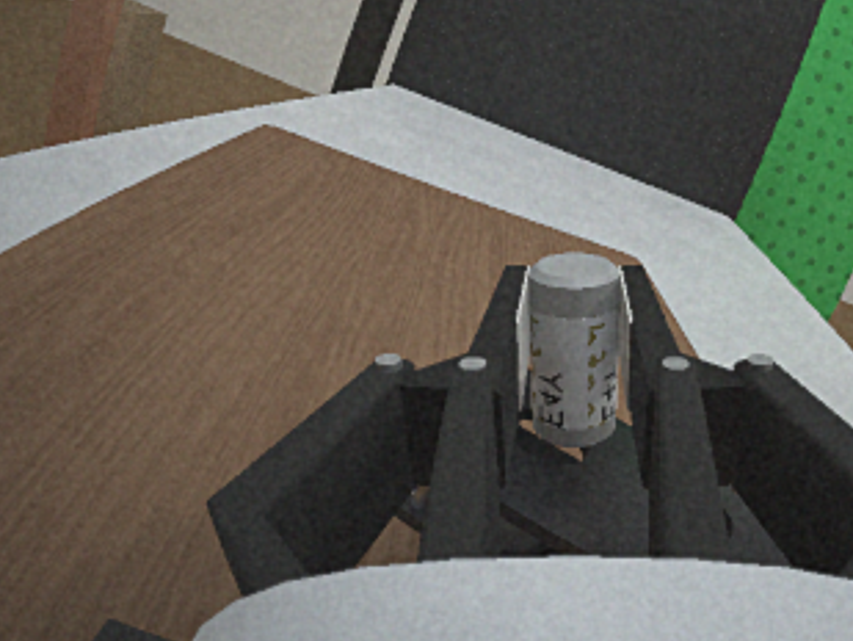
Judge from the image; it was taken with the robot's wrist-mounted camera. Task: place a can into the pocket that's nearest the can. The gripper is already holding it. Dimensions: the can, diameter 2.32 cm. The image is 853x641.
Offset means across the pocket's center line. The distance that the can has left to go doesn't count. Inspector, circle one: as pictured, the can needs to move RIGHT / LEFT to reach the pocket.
Left
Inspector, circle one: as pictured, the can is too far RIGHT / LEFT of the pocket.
Right
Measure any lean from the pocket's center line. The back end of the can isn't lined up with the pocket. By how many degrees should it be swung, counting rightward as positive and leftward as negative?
+21°
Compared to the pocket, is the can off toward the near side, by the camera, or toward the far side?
Toward the near side, 4.9 mm.
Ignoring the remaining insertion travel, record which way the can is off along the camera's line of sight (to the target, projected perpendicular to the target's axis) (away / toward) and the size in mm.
Toward, 4.9 mm
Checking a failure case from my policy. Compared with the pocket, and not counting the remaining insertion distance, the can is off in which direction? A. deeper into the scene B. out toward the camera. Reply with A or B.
B
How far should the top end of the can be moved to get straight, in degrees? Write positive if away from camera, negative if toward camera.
+5°
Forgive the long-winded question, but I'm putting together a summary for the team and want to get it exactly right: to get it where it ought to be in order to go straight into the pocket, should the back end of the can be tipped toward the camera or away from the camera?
Away
